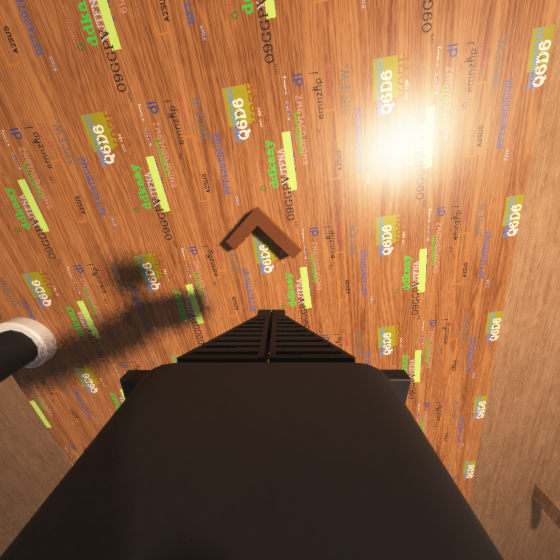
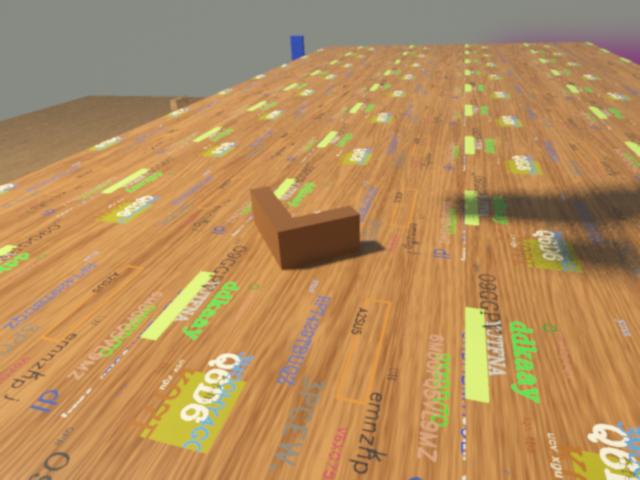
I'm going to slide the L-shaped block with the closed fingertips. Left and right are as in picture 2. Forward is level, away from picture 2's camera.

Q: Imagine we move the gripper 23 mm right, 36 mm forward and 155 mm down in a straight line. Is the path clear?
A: Yes
